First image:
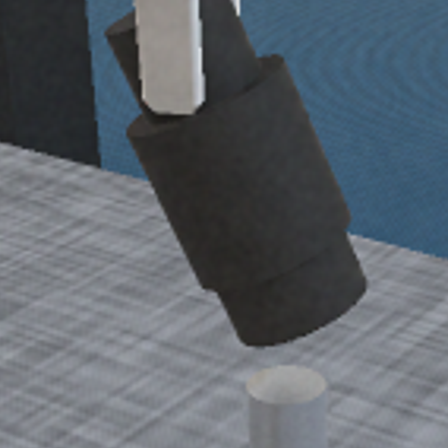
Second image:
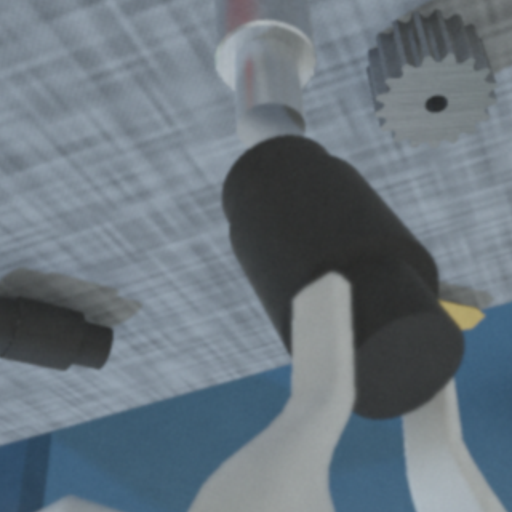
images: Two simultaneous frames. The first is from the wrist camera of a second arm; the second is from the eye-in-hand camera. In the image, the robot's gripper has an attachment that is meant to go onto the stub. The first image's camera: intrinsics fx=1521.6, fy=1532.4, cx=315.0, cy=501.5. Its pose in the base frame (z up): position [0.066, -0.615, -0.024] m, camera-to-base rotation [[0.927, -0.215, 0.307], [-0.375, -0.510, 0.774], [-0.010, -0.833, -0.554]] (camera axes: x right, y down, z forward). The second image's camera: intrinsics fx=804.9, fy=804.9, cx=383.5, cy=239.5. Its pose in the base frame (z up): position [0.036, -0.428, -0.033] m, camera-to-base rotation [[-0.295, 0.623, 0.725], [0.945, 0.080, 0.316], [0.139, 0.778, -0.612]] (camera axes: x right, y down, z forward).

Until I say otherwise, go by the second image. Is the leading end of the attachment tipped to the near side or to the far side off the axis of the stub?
Far side

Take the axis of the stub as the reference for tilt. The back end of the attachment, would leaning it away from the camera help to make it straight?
Yes

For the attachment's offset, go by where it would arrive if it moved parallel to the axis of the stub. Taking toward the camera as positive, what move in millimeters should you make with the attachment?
4.4 mm

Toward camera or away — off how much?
4.4 mm away from the camera.

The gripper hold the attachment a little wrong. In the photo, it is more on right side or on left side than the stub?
Right side

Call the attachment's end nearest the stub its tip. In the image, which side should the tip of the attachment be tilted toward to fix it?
Right

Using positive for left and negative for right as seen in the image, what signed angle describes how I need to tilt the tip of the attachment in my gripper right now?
-17°
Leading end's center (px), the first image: (303, 310)
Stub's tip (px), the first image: (286, 384)
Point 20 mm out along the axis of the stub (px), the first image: (283, 278)
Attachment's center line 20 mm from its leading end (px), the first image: (254, 204)
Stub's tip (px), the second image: (271, 128)
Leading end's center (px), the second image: (280, 189)
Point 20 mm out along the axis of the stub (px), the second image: (277, 203)
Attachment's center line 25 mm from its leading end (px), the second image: (329, 259)
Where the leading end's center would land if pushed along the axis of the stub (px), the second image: (276, 144)
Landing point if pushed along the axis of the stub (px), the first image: (304, 375)

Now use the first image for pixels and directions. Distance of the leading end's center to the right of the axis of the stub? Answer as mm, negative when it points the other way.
3.2

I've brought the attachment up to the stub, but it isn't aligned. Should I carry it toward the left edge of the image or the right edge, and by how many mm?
The left edge, 3.2 mm
